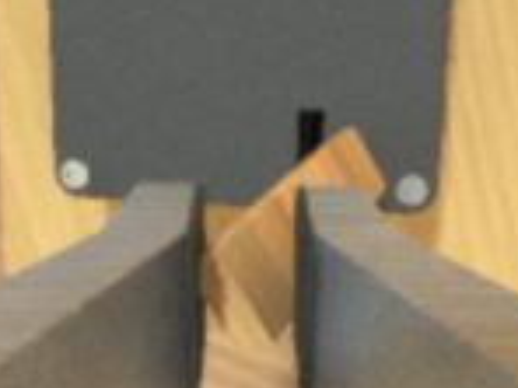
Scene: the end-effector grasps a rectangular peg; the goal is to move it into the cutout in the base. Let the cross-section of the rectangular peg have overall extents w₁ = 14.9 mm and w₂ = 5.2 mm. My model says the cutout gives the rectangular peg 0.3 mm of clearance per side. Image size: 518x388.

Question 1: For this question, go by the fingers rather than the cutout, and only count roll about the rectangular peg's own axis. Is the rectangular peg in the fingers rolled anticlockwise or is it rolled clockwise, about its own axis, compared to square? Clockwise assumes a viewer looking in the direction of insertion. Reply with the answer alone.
Anticlockwise
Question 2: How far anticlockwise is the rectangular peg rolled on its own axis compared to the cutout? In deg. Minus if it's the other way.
31.4
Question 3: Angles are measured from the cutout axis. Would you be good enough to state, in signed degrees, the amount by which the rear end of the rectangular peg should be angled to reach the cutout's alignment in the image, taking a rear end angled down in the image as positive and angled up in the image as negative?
-5.6°
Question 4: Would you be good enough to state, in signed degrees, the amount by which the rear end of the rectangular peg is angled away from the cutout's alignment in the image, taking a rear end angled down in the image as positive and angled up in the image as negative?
+5.6°
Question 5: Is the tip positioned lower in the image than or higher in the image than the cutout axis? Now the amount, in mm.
Lower, 3.2 mm
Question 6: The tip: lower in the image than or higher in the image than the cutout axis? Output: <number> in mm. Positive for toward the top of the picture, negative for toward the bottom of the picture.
-3.2
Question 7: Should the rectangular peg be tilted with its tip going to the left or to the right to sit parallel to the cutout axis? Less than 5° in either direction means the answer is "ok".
Left
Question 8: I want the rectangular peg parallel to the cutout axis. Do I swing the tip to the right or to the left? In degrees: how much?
Left, 8.1°
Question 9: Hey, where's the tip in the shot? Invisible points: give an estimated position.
(359, 162)
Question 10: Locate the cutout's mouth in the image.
(310, 146)
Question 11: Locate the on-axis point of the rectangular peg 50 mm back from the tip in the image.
(298, 229)
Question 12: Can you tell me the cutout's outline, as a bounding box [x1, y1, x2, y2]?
[295, 109, 324, 183]
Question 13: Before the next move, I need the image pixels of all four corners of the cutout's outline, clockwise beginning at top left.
(297, 109), (324, 110), (322, 183), (295, 181)
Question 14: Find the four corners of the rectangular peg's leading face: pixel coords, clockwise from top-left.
(331, 137), (352, 126), (386, 187), (365, 198)
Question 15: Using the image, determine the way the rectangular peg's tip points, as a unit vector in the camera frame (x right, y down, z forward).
[0.26, -0.34, 0.90]
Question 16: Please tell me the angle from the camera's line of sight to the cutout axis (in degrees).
8.6°
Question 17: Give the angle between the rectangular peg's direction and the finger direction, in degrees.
17.6°
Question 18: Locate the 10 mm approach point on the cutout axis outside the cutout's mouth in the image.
(304, 151)
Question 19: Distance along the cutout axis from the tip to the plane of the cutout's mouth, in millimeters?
Unclear when looking along the axis: probably 0 to 8 mm. A look from the side would settle it.
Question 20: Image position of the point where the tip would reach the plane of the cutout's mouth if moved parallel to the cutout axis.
(359, 162)
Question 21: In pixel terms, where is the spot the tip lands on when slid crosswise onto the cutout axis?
(309, 147)
